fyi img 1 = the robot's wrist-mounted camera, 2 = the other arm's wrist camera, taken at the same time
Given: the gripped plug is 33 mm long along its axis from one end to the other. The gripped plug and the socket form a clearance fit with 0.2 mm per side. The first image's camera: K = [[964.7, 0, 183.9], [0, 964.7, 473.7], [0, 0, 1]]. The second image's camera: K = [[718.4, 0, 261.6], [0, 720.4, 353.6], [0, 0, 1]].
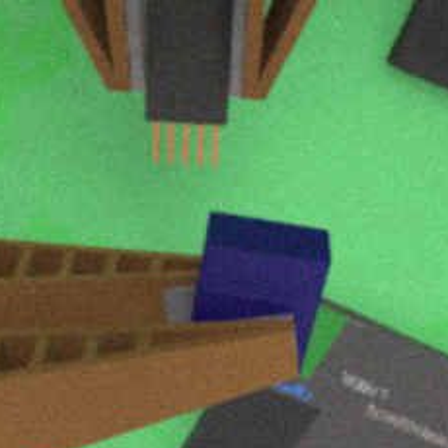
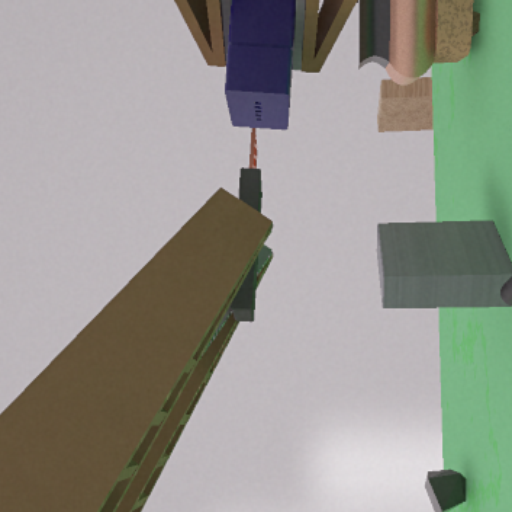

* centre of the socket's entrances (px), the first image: (269, 236)
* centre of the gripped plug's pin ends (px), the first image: (185, 163)
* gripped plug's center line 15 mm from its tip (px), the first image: (188, 75)
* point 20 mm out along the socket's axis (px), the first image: (293, 129)
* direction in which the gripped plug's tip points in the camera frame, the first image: [-0.04, 0.75, 0.66]
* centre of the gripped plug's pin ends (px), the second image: (254, 140)
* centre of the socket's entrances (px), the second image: (258, 111)
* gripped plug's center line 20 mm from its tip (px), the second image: (247, 247)
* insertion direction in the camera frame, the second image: [0.08, -1.00, -0.01]
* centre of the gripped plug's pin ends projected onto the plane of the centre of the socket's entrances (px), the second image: (259, 81)
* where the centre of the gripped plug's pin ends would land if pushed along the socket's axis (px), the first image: (176, 219)
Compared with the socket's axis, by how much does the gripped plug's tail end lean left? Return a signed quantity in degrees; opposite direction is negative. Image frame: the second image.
-0.5
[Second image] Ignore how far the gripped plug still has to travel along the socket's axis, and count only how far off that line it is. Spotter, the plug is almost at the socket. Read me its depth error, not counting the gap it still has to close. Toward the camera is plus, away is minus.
+17.0 mm
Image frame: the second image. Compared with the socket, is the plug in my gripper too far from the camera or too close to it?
It's too close to the camera.
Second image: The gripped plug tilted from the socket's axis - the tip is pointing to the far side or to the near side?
far side
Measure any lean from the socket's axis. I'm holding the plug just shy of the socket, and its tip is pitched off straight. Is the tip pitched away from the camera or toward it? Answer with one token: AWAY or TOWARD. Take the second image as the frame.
AWAY
